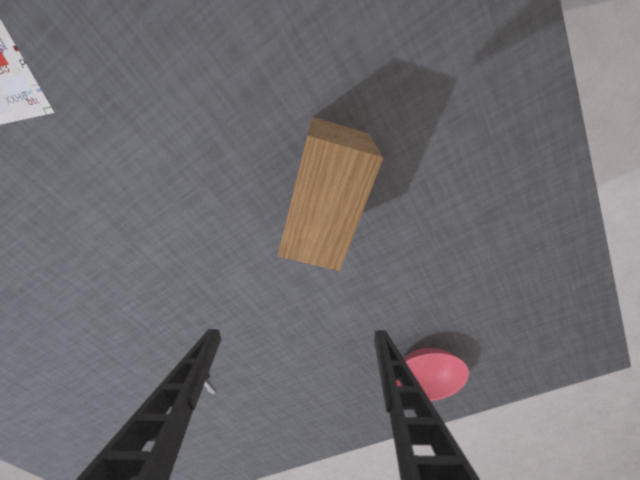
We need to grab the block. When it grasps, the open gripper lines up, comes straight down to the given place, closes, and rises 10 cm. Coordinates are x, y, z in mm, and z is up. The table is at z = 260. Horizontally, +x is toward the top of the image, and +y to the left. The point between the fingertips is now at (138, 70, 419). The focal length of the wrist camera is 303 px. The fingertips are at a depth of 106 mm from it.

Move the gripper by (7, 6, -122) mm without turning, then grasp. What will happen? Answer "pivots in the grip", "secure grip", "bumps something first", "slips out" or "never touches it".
bumps something first
